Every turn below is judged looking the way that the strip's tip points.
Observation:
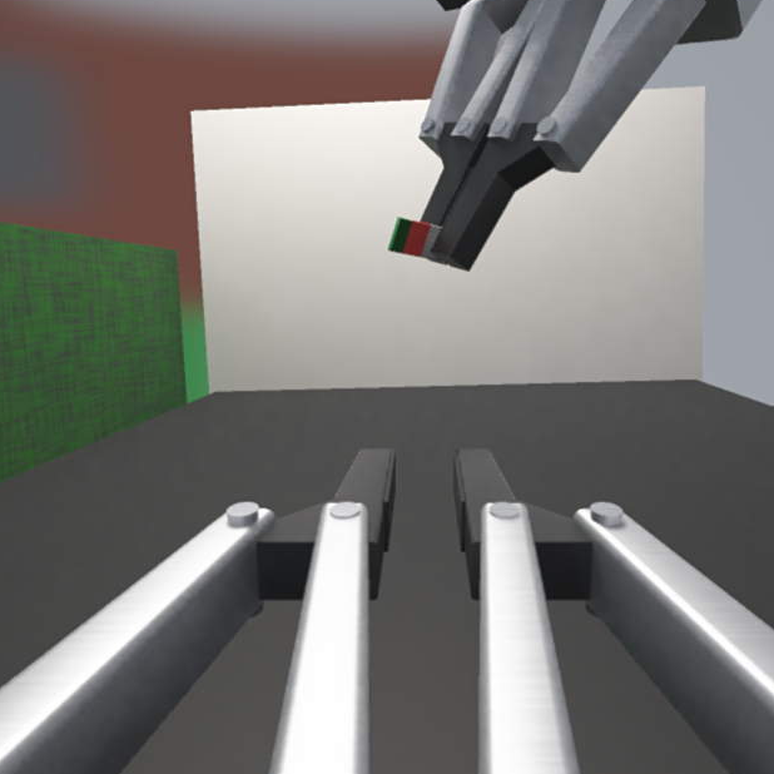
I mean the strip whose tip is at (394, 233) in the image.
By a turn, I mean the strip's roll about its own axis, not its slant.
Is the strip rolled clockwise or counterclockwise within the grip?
counterclockwise
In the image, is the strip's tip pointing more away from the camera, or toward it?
toward
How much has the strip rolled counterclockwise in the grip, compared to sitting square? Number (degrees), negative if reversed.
8
